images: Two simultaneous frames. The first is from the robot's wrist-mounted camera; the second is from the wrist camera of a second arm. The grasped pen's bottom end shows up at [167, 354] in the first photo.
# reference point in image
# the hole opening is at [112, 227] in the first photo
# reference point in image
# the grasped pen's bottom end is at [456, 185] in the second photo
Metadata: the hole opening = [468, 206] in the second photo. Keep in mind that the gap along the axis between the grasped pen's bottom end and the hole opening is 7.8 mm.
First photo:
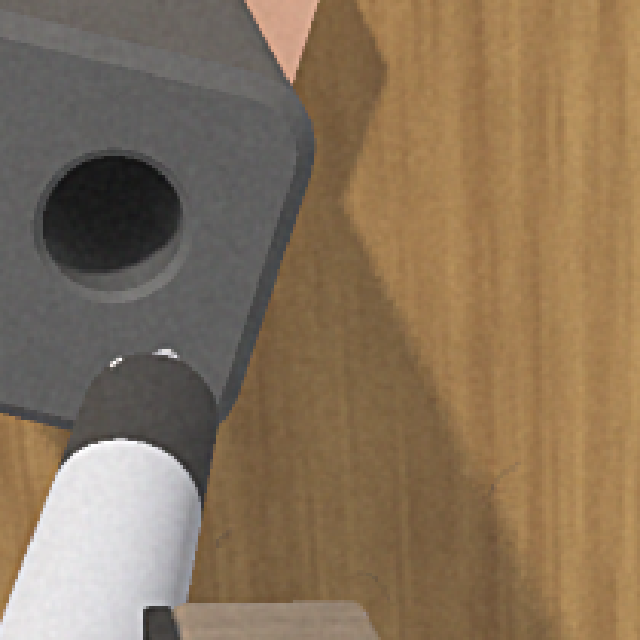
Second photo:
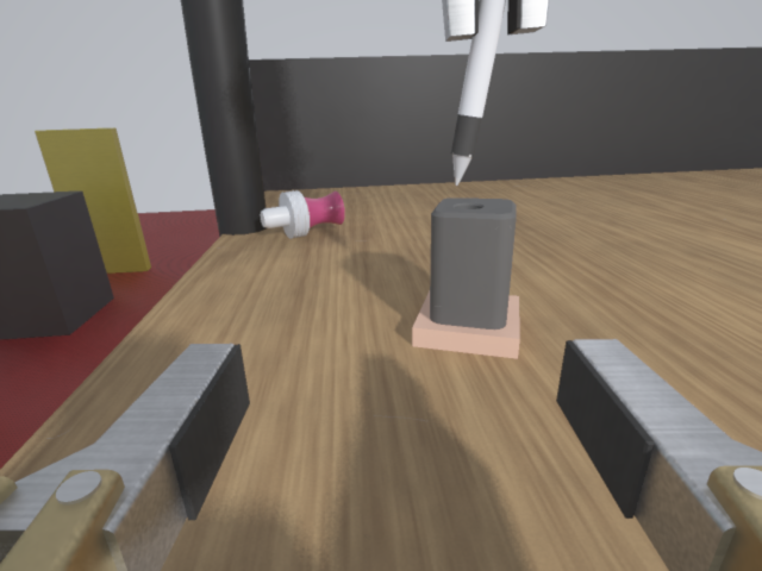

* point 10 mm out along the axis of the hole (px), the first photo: [117, 265]
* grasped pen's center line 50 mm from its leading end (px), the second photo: [480, 60]
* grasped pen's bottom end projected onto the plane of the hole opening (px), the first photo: [161, 320]

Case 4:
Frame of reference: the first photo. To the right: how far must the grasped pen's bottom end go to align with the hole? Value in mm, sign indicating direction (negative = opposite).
-3

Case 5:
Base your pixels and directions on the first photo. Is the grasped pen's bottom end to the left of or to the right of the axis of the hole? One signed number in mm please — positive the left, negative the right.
-3

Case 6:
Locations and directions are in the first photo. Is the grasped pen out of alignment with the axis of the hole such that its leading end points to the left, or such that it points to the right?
right

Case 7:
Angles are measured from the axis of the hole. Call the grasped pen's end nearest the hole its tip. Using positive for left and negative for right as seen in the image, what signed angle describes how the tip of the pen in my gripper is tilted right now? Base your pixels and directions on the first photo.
-9°
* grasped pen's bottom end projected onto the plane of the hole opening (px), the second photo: [455, 202]
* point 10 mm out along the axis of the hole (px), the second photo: [469, 182]
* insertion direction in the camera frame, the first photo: [0.07, -0.37, 0.92]

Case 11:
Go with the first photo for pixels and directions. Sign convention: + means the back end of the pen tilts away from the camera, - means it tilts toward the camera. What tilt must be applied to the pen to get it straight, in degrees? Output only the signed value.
+2

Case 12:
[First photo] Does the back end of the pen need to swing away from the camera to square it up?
Yes
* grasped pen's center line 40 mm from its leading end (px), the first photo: [103, 588]

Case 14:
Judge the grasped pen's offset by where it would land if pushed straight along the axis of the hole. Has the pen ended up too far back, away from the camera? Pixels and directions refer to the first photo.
Yes
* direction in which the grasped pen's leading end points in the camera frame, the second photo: [-0.13, 0.91, 0.39]

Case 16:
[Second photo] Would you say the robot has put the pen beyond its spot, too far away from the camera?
Yes

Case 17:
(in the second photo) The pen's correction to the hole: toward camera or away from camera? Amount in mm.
Toward camera, 8 mm.
